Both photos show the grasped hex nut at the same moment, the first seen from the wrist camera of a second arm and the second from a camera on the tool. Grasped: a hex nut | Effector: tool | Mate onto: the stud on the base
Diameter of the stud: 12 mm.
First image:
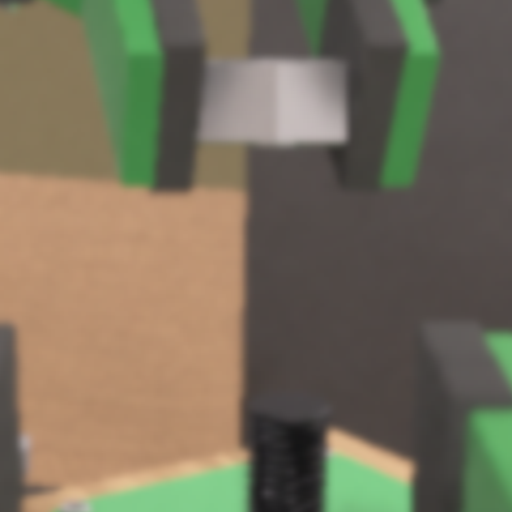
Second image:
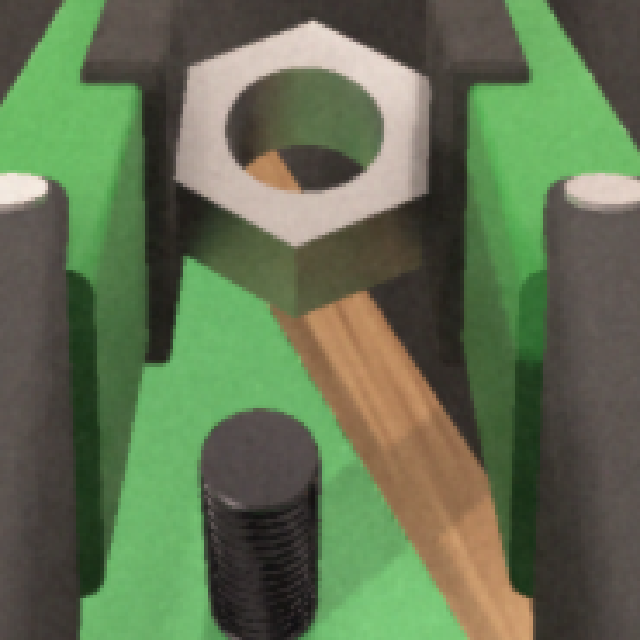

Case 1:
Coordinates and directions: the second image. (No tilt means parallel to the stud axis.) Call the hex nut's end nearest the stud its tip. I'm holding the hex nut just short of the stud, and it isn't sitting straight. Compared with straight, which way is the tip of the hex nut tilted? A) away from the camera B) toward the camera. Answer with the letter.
A
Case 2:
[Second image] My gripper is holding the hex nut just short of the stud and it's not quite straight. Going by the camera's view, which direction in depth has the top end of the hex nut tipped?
Toward the camera
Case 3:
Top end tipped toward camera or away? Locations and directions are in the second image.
toward
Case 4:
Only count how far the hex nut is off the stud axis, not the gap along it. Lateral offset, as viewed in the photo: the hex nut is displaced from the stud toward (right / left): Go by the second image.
Right
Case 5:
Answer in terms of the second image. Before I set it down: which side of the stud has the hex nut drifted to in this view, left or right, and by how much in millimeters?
Right, 4 millimeters
